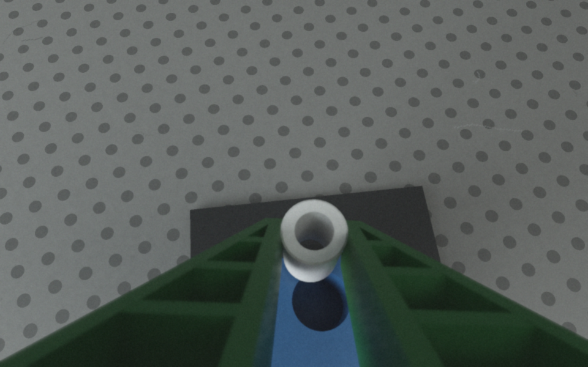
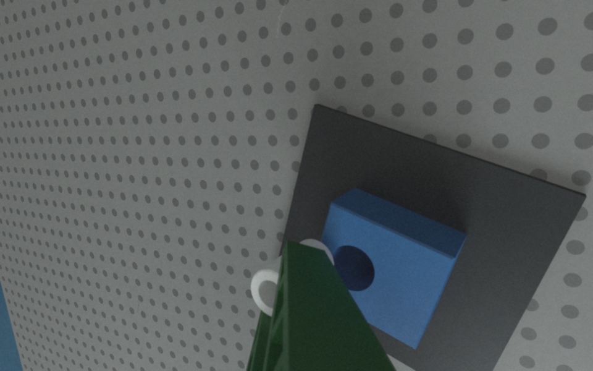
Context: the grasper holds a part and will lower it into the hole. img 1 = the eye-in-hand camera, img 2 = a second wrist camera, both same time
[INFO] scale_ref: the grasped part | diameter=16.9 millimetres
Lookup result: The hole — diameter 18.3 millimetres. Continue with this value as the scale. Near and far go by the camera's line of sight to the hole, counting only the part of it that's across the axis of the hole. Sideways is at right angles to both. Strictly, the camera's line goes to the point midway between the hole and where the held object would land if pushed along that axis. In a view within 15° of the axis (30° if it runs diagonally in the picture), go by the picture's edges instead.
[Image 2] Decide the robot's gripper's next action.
Move the part 11.5 mm toward the bottom of the picture and 7.8 mm nearer to the camera. Then slide it straight in.

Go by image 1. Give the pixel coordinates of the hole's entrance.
(321, 300)

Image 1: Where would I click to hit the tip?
(310, 254)

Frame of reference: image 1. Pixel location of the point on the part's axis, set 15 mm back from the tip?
(312, 243)

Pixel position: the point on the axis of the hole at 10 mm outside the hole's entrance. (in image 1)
(323, 296)

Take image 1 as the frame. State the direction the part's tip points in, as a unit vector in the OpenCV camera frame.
[0.01, 0.37, 0.93]

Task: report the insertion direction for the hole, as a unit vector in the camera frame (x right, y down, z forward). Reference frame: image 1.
[0.01, 0.37, 0.93]

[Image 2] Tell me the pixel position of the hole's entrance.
(351, 268)

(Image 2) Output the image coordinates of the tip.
(313, 260)

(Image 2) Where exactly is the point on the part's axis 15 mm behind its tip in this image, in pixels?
(293, 276)

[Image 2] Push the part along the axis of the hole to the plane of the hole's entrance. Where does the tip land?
(318, 256)

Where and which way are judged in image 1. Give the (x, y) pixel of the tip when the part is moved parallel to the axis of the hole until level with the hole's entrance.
(309, 257)

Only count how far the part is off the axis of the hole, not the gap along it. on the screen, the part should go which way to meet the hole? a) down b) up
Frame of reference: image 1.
a

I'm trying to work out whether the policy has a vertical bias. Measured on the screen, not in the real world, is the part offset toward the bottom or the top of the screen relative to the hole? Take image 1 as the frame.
Top
